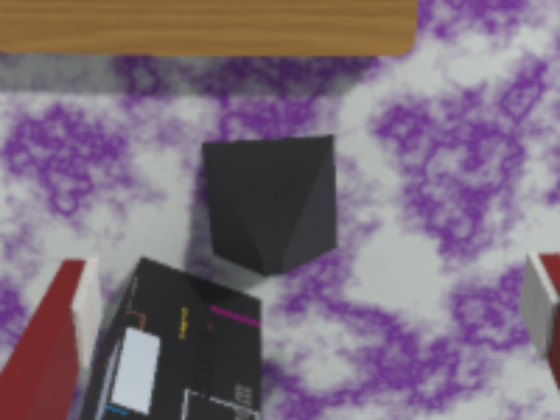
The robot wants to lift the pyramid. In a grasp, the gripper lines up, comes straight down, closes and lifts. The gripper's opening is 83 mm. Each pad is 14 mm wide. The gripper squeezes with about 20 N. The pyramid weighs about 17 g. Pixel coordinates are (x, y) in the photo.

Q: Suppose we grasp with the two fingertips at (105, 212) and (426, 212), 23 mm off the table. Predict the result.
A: It's held firmly, and lifts cleanly.
